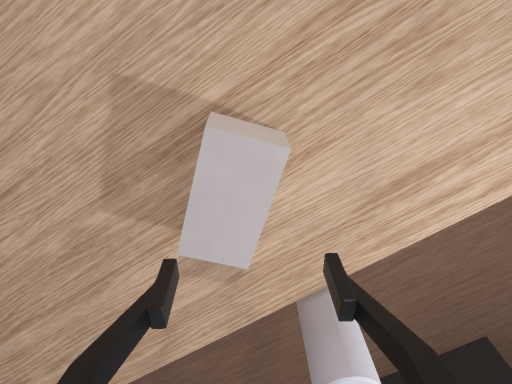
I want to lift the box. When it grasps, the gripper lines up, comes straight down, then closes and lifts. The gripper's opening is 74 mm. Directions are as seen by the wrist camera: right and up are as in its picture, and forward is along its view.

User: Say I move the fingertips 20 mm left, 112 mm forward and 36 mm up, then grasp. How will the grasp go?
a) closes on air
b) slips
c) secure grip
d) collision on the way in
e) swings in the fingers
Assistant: c

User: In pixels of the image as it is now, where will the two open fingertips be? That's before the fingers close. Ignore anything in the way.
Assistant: [186, 194] and [272, 192]
